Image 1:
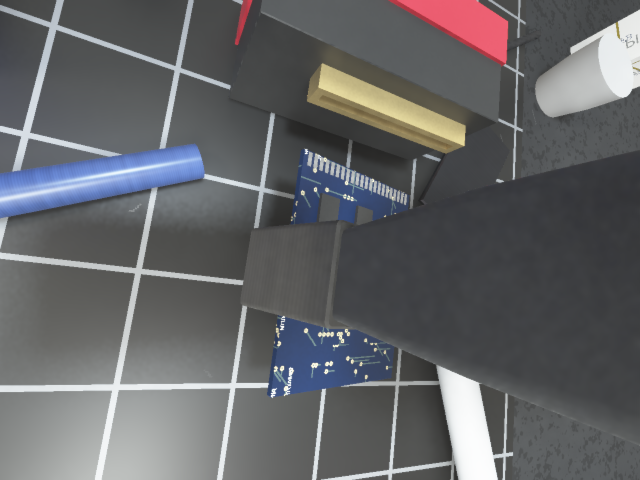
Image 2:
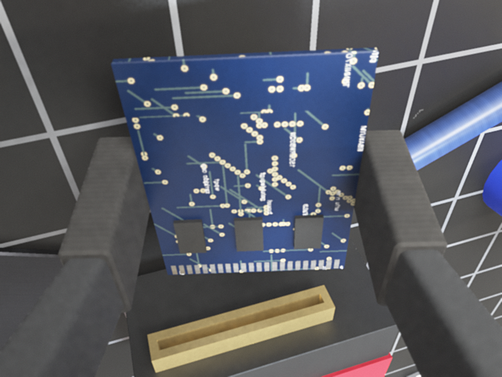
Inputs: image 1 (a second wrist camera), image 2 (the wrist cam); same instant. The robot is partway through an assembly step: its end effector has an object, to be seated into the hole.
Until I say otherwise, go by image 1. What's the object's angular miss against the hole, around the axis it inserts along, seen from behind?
16 degrees clockwise
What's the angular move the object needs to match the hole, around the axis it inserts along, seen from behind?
16 degrees counterclockwise
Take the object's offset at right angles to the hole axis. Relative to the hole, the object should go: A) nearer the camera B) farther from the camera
A
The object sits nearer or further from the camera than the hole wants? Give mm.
Further, 1.0 mm.
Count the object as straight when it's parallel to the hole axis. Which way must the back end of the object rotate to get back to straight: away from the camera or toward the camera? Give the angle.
Toward the camera, 2°
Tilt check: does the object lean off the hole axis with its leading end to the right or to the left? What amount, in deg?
0°
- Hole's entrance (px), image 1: (391, 125)
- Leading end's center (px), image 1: (362, 175)
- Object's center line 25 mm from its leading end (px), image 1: (353, 258)
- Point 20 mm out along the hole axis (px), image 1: (384, 188)
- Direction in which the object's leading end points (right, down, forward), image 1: [0.13, -0.99, 0.11]
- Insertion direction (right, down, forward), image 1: [0.13, -0.98, 0.15]
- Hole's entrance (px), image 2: (243, 320)
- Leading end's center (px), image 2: (255, 269)
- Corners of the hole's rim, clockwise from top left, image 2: (157, 339), (320, 293), (324, 302), (159, 350)
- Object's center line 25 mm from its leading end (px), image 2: (252, 202)
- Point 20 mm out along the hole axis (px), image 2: (240, 279)
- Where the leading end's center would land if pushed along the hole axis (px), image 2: (256, 302)
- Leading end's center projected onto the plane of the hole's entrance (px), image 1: (368, 125)
